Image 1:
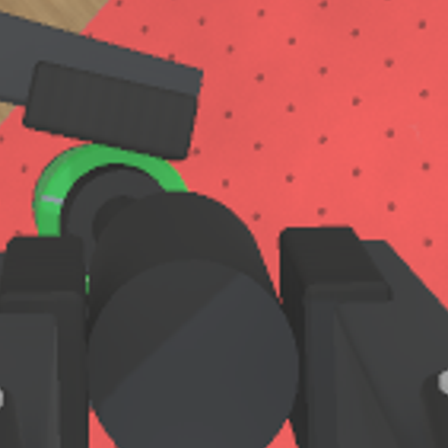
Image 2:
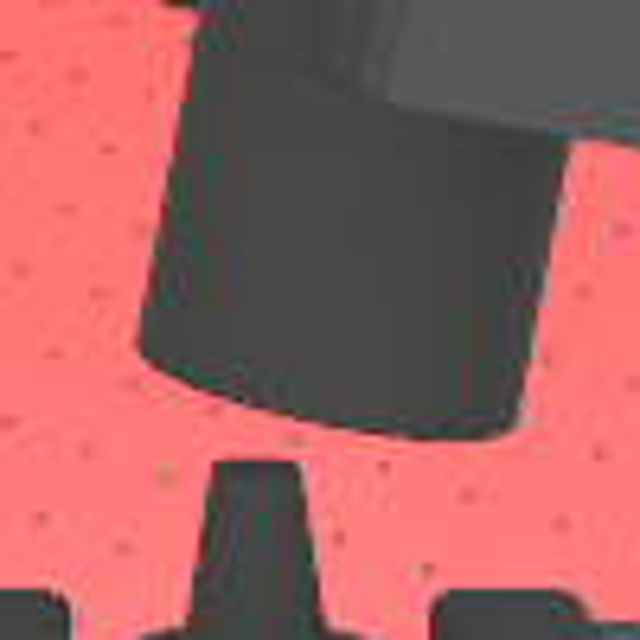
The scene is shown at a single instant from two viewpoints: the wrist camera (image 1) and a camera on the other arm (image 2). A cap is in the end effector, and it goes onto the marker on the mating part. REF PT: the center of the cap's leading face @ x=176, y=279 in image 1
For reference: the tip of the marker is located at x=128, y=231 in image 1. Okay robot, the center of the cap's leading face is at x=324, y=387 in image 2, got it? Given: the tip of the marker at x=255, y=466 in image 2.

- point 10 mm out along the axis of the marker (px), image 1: x=134, y=236
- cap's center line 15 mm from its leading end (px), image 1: x=184, y=322
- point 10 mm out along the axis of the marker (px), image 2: x=255, y=242
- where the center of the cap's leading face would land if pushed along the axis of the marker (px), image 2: x=324, y=439
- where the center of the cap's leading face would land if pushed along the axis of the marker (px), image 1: x=174, y=278
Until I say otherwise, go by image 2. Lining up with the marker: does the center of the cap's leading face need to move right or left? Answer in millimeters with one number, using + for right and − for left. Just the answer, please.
-3
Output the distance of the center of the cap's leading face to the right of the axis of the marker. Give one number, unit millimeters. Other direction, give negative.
3
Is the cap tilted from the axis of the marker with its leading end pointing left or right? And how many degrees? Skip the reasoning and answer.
11 deg left
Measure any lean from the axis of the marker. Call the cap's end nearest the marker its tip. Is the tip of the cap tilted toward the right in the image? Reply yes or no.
no
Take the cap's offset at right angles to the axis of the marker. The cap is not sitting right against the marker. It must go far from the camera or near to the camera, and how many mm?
Near to the camera, by 6 mm.
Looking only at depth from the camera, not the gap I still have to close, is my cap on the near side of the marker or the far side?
It's on the far side.
